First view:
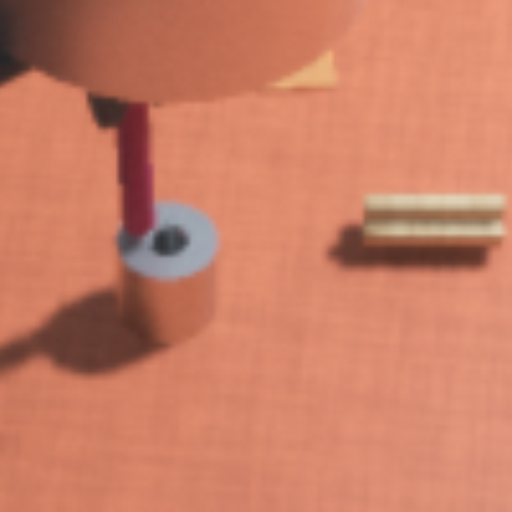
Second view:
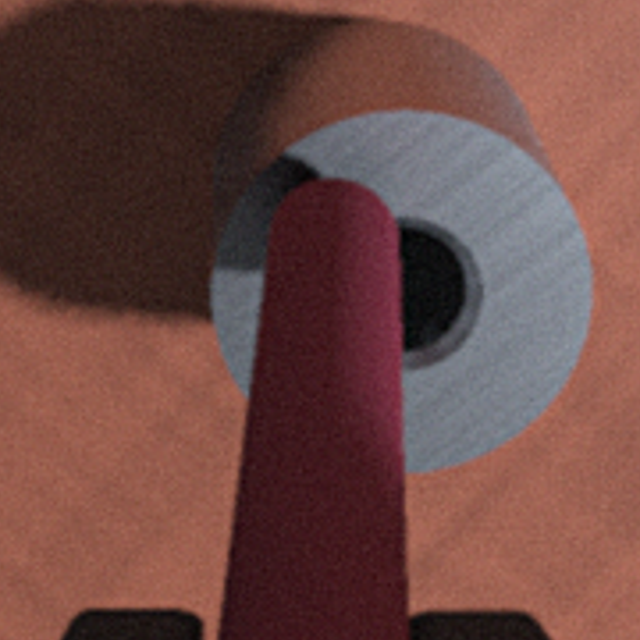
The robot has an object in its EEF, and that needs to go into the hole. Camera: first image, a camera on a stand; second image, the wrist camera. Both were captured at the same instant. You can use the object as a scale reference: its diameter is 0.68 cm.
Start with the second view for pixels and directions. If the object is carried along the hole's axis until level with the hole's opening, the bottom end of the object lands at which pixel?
(331, 218)

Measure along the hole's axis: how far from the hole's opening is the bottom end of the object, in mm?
3.0 mm

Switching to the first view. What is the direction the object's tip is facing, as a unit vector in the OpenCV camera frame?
[0.03, 0.57, 0.82]

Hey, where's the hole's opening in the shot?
(167, 240)

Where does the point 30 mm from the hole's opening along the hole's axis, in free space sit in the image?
(167, 136)

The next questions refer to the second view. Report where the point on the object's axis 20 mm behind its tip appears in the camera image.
(325, 403)

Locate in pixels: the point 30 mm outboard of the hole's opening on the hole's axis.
(459, 562)

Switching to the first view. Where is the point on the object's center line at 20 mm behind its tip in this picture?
(134, 160)

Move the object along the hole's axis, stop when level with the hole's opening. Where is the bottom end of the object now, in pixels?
(138, 235)

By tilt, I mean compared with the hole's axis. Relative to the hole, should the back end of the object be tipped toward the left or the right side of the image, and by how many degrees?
Toward the right side, 2 degrees

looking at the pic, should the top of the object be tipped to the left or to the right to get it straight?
right

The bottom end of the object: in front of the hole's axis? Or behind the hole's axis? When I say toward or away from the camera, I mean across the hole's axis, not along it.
behind

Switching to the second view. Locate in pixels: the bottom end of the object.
(333, 237)

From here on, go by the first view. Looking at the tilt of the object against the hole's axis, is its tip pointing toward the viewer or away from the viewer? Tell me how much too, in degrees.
away, 3 degrees

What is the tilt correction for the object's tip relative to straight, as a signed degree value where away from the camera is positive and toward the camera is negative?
-3°

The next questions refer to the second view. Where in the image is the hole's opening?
(402, 294)

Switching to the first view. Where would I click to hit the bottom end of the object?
(138, 225)

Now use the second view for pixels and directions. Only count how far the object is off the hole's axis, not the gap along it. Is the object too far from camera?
No
